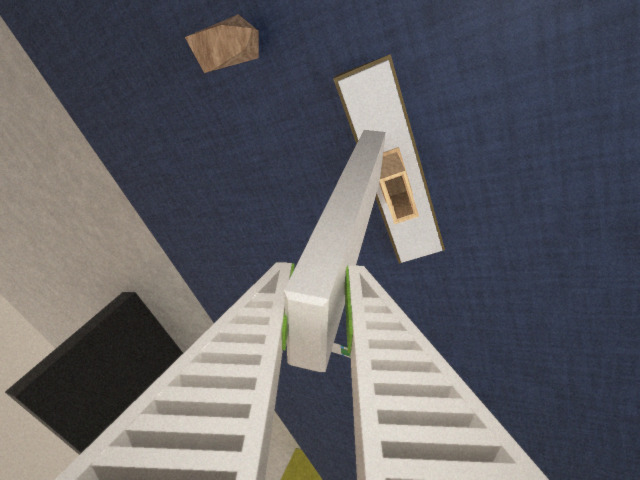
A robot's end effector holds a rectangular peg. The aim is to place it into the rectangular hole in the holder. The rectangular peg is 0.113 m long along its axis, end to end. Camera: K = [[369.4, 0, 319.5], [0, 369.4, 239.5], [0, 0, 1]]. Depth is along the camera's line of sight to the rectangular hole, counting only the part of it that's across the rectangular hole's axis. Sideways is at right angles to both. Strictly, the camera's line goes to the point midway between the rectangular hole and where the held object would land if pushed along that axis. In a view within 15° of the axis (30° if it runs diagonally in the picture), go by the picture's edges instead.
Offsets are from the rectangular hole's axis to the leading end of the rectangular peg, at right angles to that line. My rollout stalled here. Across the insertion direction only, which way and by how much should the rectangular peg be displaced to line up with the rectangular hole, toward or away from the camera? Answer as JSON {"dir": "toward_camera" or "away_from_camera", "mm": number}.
{"dir": "away_from_camera", "mm": 37.8}
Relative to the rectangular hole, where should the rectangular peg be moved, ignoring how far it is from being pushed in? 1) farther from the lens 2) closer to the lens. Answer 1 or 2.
1
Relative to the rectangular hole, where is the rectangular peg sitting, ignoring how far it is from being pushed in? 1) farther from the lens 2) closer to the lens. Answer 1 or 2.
2
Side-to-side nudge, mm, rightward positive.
7.3 mm
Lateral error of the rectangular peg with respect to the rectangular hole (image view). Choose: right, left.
Left
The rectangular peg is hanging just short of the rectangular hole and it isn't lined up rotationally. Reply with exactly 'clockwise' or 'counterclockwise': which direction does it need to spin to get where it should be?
counterclockwise
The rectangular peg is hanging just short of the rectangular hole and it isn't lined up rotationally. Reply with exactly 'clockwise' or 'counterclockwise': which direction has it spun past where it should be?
clockwise
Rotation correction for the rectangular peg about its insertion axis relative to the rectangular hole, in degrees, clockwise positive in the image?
-24
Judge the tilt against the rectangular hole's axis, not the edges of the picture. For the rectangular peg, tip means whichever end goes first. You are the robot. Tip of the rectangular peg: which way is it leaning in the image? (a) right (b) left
a
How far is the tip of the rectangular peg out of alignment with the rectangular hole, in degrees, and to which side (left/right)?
13 degrees, right
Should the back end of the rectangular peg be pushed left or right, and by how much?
Right, 13°
